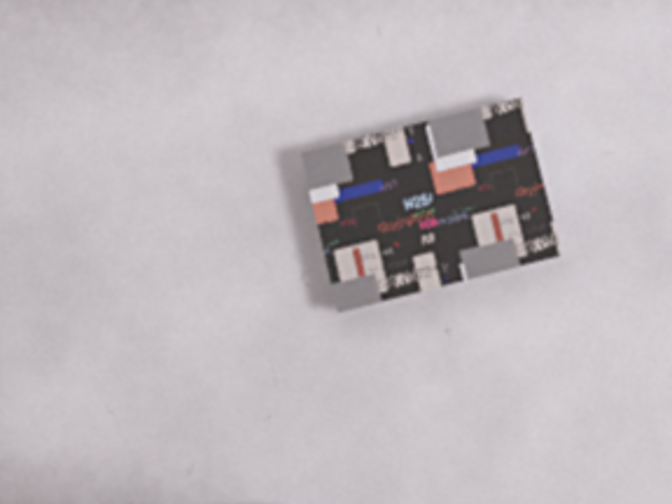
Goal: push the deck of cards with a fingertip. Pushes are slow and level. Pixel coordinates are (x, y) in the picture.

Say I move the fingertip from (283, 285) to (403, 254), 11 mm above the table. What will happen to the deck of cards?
It slides, and turns counterclockwise by about 15° (seen from above).
